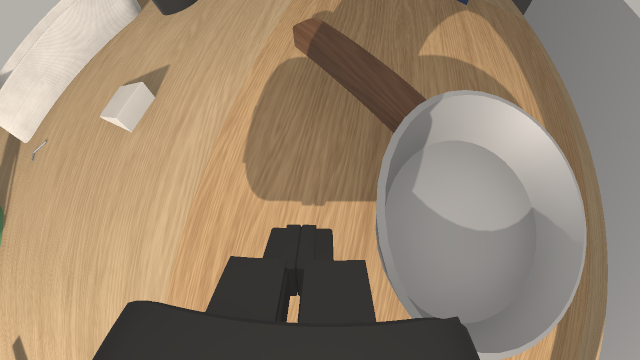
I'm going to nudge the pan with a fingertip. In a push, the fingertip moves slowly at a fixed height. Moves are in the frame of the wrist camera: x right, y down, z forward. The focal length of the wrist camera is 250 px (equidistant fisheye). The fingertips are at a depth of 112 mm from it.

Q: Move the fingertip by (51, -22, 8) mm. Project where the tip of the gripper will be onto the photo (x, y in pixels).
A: (405, 188)

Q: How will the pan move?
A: It slides, and turns clockwise by about 5° (seen from above).

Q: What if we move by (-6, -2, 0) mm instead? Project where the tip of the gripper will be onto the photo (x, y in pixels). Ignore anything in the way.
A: (289, 234)

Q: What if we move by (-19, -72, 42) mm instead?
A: (277, 109)

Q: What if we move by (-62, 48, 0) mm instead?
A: (193, 314)

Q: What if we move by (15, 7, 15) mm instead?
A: (332, 245)
